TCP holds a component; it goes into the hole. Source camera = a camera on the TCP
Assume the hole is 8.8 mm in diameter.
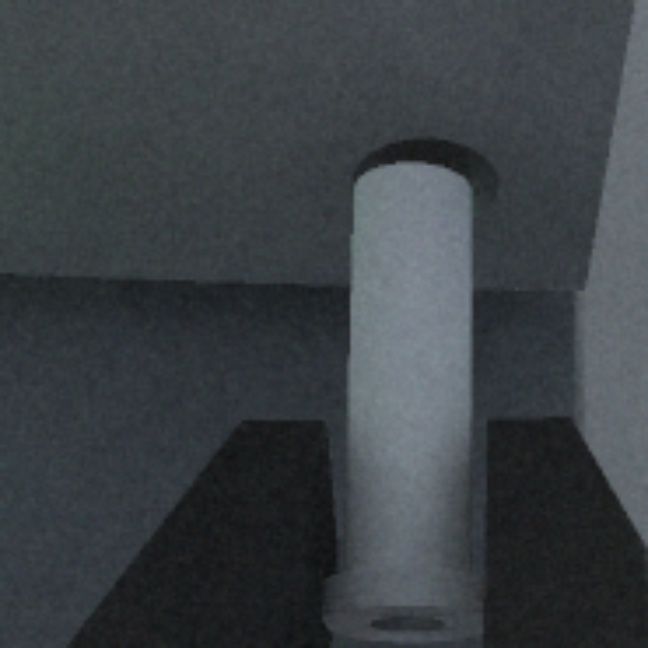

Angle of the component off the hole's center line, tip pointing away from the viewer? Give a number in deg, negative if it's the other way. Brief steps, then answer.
If it were straight, the component would be seen about 53° from end-on
It's seen about 63° from end-on
Its back end leans 63 - 53 = 10° away from the viewer, so its tip points toward the viewer
Final answer: -10

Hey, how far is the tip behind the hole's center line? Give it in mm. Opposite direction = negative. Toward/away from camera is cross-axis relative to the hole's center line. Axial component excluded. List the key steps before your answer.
Tip at (412, 189), hole at (425, 184)
Gap along the axis ≈ 3.1 mm
Pushed straight in, it lands at (413, 147)
Its miss has a component of 36.7 px toward the viewer
Scale that way ≈ 10.43 px/mm
Offset = 36.7 / 10.43 = 3.5 mm
Final answer: -3.5

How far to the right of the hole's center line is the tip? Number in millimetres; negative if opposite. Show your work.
Tip at (412, 189), hole at (425, 184)
Gap along the axis ≈ 3.1 mm
Pushed straight in, it lands at (413, 147)
Its miss has a component of 13.0 px to the left
Scale that way ≈ 17.03 px/mm
Offset = 13.0 / 17.03 = 0.8 mm
Final answer: -0.8
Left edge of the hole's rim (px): (352, 183)
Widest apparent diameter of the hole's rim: 146 px
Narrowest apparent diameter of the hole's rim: 88 px
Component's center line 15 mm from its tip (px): (409, 440)
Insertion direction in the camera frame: [-0.03, -0.76, 0.65]
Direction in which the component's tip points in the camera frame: [-0.02, -0.86, 0.51]
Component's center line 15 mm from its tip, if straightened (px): (408, 420)
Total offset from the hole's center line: 3.6 mm
